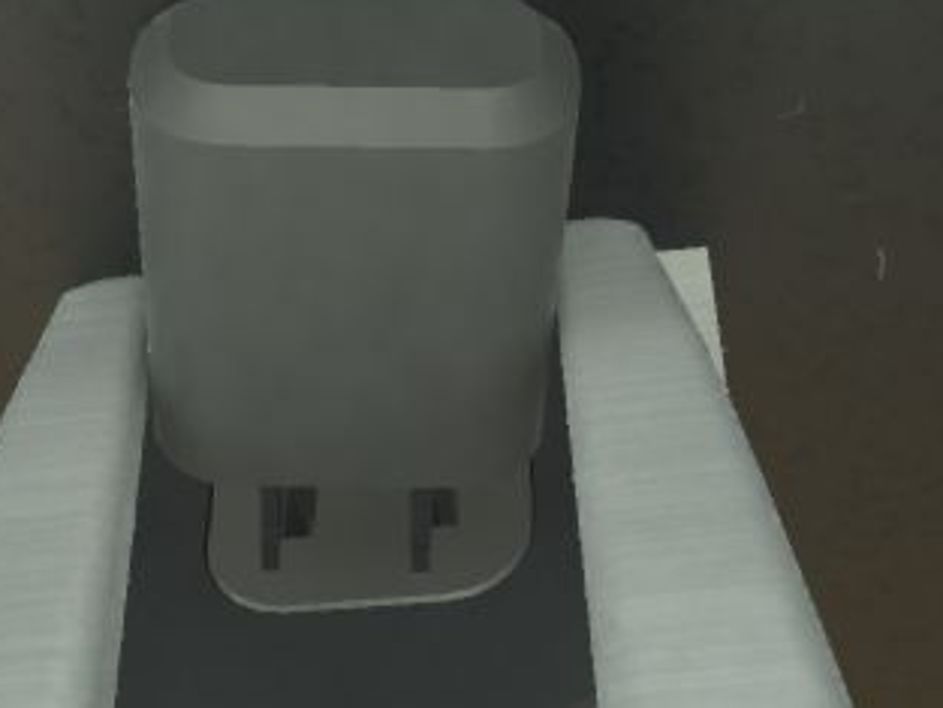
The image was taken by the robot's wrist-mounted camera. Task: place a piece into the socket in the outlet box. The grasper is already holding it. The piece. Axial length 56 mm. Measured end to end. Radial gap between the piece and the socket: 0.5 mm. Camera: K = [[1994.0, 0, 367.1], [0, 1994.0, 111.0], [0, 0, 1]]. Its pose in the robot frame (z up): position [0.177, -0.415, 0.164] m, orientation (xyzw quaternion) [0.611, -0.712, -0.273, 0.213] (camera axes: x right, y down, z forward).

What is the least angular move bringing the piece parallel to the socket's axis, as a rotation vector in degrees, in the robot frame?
[0, 0, 11]
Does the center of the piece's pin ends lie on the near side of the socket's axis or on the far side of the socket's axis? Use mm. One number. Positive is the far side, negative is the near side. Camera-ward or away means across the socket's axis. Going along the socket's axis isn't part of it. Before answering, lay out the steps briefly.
Tip at x=345, y=544, socket at x=368, y=495
Gap along the axis ≈ 1.4 mm
Pushed straight in, it lands at x=347, y=554
Its miss has a component of 51.0 px to the near side
Scale that way ≈ 8.99 px/mm
Offset = 51.0 / 8.99 = 5.7 mm
Final answer: -5.7
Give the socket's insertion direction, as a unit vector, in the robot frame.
[-1.00, 0.00, 0.00]
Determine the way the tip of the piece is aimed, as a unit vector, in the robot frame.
[-0.98, 0.18, 0.01]
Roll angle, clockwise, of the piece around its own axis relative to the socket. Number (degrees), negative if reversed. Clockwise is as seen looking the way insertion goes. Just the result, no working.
-2
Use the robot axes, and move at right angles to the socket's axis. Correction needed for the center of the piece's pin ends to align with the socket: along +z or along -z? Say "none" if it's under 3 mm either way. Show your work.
Move right ≈ 3.1 mm, along [0.00, -0.97, -0.24]
Move to the far side ≈ 5.7 mm, along [0.00, 0.24, -0.97]
z: 3.1 × -0.24 + 5.7 × -0.97 = -6.3 mm
Final answer: -z
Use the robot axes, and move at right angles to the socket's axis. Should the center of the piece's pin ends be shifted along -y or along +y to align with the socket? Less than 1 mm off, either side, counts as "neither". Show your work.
Move right ≈ 3.1 mm, along [0.00, -0.97, -0.24]
Move to the far side ≈ 5.7 mm, along [0.00, 0.24, -0.97]
y: 3.1 × -0.97 + 5.7 × 0.24 = -1.6 mm
Final answer: -y
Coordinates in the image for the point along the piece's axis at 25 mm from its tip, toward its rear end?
x=349, y=345
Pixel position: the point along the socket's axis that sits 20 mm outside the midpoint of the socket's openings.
x=329, y=343
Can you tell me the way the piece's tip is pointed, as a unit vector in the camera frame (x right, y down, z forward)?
[-0.02, 0.76, 0.65]
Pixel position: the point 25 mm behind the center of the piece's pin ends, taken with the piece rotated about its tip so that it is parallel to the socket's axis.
x=290, y=348
